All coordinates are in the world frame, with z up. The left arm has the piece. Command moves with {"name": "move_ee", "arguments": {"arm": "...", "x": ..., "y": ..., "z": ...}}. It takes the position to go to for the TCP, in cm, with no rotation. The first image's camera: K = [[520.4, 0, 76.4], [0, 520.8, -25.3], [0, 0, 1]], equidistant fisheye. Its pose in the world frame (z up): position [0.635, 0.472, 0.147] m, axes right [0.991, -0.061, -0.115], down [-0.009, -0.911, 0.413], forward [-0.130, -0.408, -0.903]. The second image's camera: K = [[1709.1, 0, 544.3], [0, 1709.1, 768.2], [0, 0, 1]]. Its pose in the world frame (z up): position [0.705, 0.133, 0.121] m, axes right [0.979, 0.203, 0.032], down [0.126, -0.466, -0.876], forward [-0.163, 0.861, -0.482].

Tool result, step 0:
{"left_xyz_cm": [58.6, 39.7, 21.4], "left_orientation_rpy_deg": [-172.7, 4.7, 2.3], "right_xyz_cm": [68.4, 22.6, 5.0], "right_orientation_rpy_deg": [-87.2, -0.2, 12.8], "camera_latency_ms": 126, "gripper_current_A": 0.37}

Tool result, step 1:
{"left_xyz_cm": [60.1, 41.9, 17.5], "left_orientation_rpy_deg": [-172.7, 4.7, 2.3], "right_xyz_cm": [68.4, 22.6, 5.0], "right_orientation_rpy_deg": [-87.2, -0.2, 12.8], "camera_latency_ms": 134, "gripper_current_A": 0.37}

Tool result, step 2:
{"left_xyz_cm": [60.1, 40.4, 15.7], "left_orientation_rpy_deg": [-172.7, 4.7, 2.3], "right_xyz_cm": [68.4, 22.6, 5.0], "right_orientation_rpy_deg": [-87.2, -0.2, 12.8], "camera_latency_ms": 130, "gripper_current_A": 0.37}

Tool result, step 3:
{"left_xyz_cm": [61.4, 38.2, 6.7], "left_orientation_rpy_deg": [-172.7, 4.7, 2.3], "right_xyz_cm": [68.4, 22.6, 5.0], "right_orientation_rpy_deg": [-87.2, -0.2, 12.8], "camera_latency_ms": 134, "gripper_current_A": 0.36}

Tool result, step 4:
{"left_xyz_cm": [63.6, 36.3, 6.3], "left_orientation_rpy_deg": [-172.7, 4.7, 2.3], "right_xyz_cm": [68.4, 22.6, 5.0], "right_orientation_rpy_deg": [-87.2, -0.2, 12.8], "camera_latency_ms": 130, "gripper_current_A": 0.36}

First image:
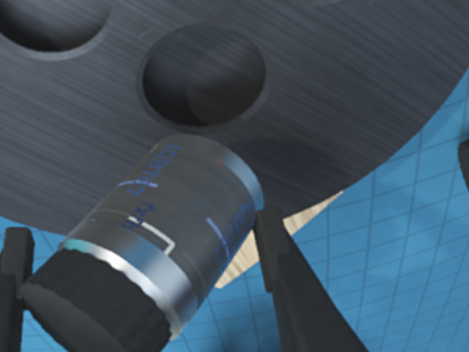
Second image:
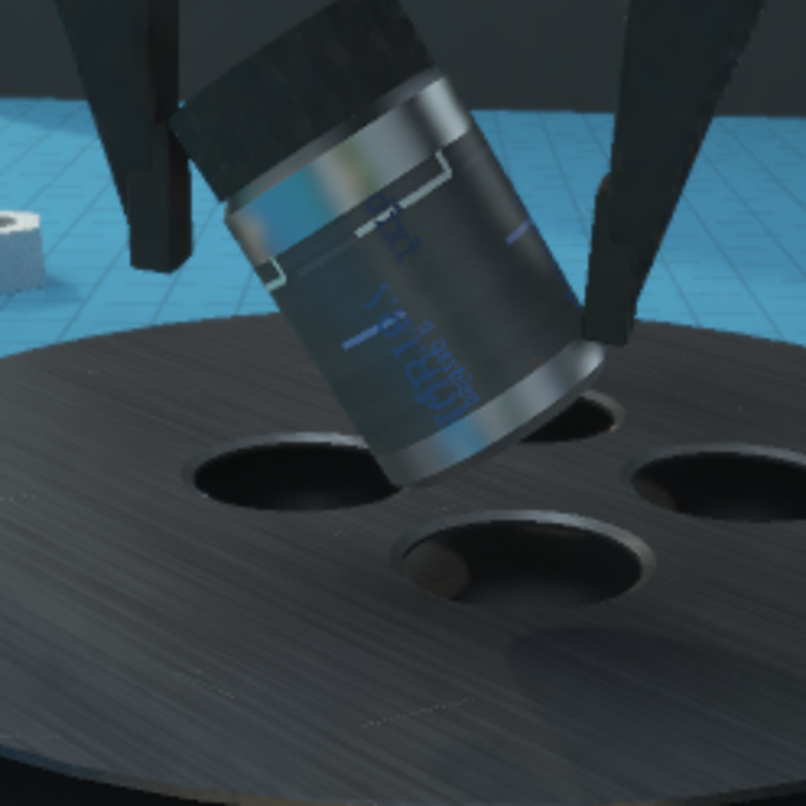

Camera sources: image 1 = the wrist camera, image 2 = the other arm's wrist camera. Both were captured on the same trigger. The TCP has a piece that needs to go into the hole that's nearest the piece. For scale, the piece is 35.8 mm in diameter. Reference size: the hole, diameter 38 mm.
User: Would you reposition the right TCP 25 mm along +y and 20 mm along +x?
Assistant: {"name": "move_ee", "arguments": {"arm": "right", "x": 70.4, "y": 25.1, "z": 5.0}}
